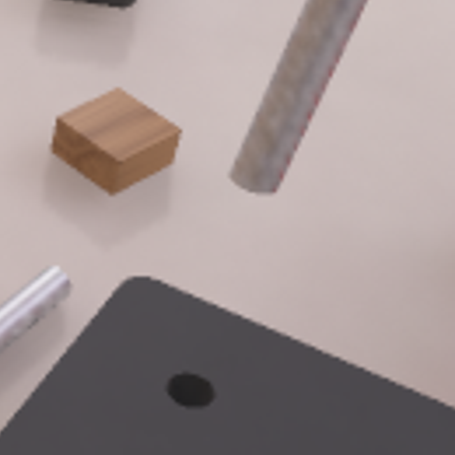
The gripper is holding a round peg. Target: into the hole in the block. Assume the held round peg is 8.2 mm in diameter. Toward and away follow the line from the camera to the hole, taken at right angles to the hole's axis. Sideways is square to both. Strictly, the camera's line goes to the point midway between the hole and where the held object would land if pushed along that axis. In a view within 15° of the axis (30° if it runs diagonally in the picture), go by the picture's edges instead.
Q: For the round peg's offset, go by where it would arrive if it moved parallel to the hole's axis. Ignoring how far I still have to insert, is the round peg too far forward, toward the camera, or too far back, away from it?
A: It's too far back.

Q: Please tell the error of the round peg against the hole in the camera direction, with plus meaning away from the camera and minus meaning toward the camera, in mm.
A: +7.0 mm

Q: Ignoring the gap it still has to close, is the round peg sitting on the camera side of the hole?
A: No

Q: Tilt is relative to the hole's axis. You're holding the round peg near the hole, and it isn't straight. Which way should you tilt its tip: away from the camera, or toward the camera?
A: away

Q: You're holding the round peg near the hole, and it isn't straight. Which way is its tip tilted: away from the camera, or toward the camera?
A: toward

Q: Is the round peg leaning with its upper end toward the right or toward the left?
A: Its upper end is leaning toward the right.

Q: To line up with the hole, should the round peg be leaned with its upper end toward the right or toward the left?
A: Its upper end should be leaned toward the left.

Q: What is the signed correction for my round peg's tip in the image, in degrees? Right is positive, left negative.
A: 6°
